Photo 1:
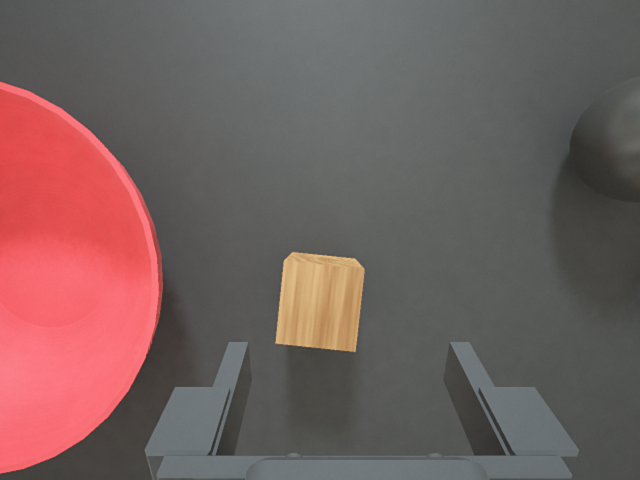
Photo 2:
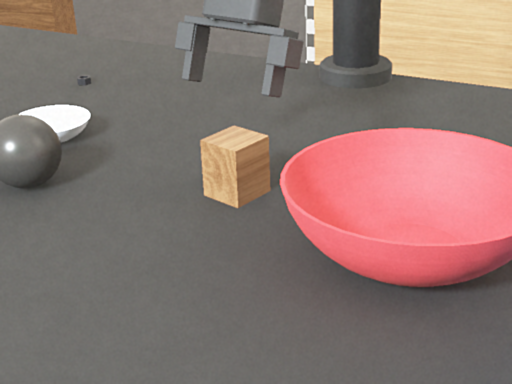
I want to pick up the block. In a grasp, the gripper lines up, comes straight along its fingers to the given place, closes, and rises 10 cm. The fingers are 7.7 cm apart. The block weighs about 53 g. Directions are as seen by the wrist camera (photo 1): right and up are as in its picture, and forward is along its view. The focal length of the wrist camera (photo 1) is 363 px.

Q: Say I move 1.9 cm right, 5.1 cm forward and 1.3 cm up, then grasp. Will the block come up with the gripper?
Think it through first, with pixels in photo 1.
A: Open fingertips: (304, 304) and (448, 304)
Their height above the table: 4.0 cm
Way in: a finger hits the block at (291, 336).
Answer: No
